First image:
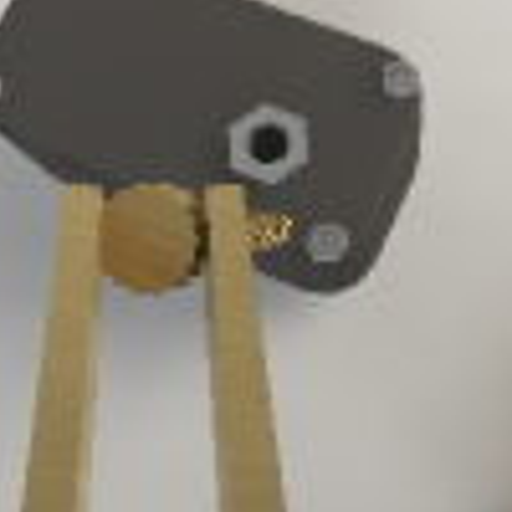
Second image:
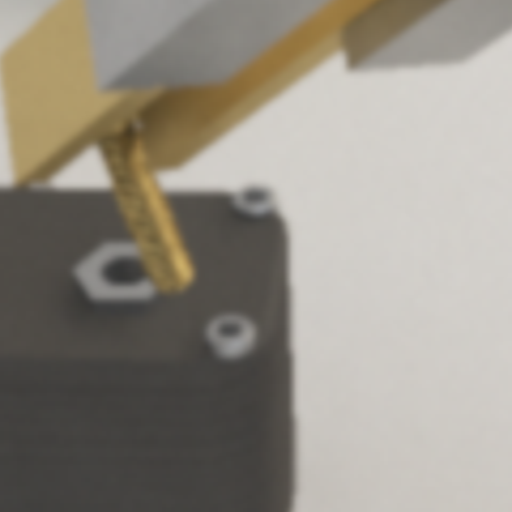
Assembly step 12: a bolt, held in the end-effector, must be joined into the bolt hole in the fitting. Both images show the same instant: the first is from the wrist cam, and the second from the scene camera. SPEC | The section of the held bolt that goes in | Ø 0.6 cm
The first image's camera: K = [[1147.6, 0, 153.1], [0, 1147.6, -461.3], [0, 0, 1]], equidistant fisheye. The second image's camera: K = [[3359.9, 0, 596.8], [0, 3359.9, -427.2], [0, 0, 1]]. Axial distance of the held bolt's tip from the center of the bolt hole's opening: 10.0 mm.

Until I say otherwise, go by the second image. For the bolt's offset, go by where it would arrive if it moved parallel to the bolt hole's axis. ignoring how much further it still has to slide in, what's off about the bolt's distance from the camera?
it's too close
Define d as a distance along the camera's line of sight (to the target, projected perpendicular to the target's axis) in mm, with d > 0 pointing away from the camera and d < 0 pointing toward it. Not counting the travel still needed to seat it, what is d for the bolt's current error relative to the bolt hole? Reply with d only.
-16
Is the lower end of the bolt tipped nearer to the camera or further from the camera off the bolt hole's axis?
Further
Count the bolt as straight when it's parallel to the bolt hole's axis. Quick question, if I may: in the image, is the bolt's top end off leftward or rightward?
It is off 12° leftward.
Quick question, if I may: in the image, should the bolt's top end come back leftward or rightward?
It should come back 12° rightward.
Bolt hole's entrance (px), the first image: (268,143)
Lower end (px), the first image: (273,229)
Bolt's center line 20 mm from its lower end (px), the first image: (220,234)
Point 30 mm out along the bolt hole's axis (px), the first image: (246,95)
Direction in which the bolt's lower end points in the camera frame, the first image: [0.45, 0.49, 0.75]
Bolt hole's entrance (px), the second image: (126,271)
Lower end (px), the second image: (172,276)
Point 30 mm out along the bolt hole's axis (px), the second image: (115,89)
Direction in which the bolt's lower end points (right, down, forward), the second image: [0.16, 0.74, 0.65]
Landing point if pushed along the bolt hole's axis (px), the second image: (175,336)
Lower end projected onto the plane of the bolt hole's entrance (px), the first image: (279,239)
